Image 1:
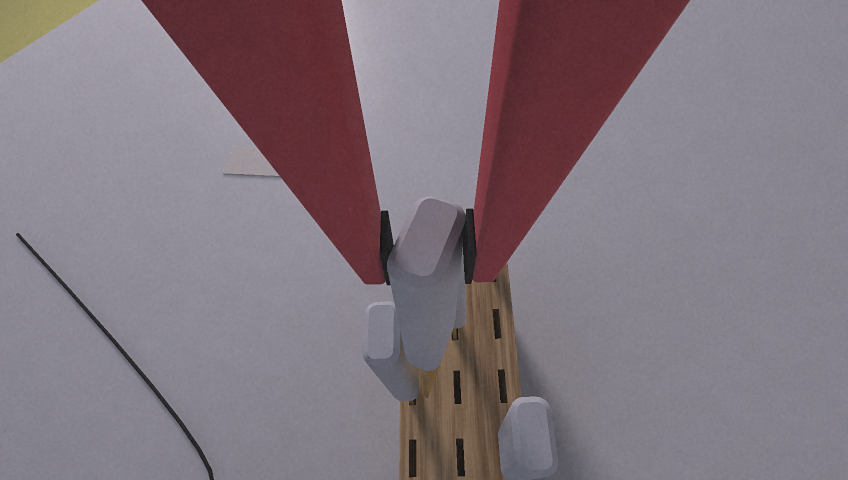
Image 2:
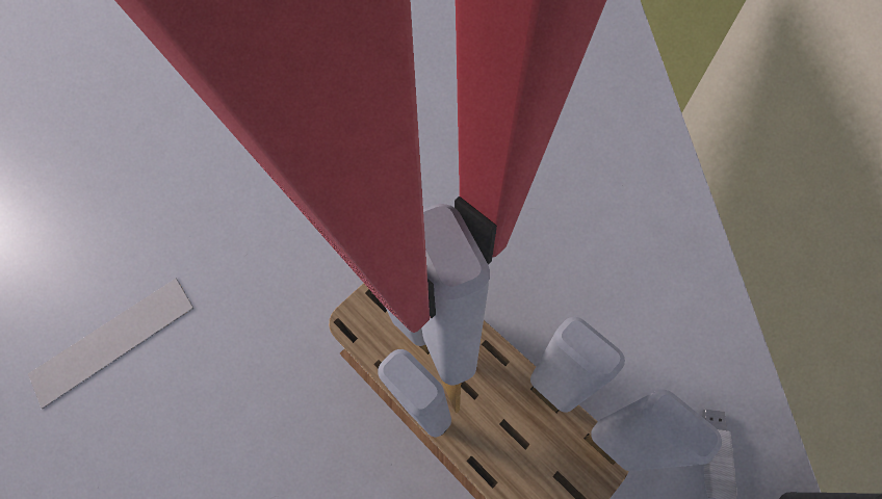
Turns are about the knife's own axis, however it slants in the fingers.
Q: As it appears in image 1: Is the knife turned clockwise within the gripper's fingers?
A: yes
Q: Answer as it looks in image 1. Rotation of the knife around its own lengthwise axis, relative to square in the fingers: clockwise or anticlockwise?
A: clockwise
